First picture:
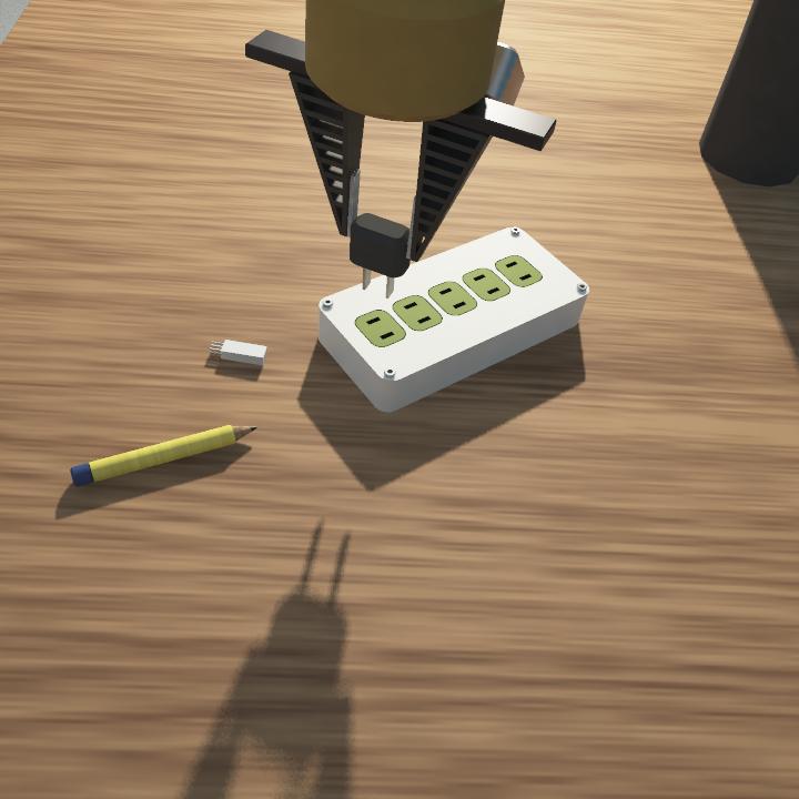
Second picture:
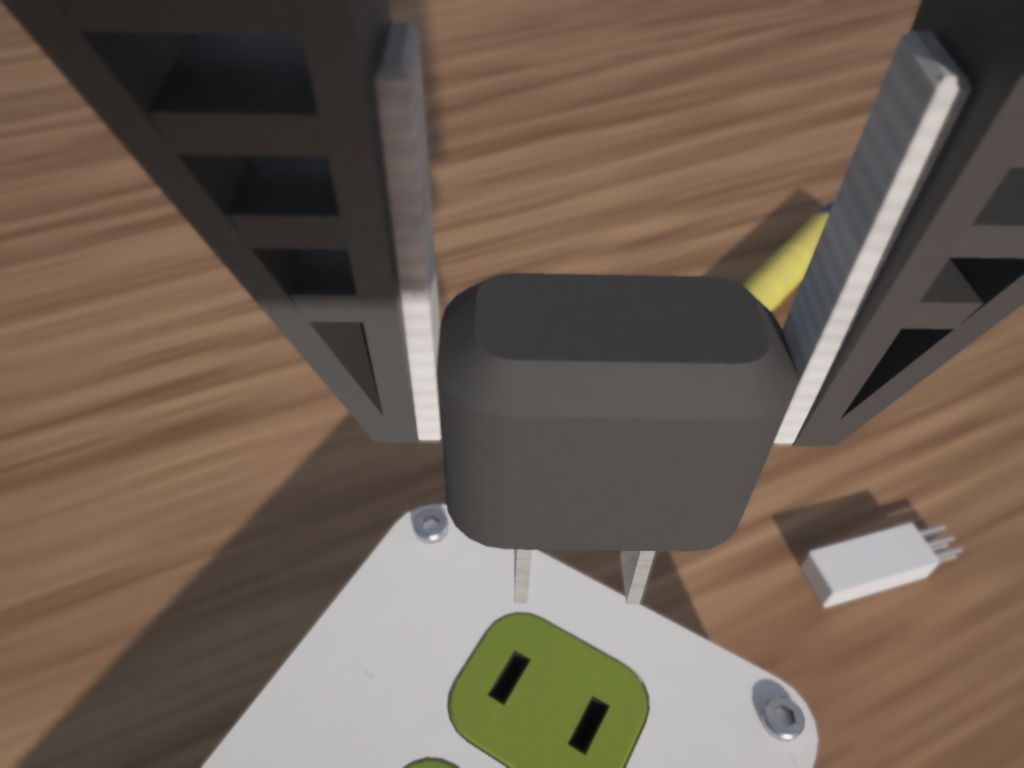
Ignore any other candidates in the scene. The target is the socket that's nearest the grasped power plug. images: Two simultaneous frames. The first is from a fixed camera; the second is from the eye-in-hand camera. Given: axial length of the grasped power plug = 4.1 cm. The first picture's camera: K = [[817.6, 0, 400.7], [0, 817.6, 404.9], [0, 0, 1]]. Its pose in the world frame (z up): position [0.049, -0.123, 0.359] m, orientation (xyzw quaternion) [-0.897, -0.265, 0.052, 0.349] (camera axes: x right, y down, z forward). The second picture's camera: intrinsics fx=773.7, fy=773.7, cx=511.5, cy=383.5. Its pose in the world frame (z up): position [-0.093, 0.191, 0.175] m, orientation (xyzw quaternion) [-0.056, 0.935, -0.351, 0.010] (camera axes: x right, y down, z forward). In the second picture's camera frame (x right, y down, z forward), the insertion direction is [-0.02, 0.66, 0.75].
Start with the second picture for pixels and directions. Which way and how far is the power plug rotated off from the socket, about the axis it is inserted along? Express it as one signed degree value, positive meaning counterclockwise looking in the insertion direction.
+31°
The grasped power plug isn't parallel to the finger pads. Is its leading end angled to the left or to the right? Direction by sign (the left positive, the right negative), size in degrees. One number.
0
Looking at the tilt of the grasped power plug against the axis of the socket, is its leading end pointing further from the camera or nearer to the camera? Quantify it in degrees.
3 deg nearer
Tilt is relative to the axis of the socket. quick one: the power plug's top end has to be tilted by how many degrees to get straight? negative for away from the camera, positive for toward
+3°
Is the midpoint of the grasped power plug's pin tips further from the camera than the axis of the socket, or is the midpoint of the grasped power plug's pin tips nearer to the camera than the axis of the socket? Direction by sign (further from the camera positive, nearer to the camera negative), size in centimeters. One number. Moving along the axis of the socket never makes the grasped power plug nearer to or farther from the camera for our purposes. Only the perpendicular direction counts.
0.43
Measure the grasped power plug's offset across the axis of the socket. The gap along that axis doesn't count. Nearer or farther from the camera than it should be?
farther
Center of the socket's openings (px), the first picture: (380, 328)
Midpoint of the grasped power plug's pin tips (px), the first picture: (377, 290)
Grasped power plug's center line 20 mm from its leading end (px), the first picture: (379, 259)
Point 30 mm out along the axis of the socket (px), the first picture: (384, 284)
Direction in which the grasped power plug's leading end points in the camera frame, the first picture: [-0.07, 0.62, 0.78]
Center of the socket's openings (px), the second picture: (548, 700)
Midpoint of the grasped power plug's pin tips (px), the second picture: (574, 580)
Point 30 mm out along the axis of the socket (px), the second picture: (563, 605)
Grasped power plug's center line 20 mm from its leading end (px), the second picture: (592, 475)
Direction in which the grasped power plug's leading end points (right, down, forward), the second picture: [-0.03, 0.69, 0.72]
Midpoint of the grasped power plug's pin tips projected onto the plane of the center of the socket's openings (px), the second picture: (558, 671)
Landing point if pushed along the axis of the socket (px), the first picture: (374, 331)
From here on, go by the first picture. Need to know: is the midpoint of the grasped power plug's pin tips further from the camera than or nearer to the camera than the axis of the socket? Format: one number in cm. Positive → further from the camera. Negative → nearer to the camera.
-0.32
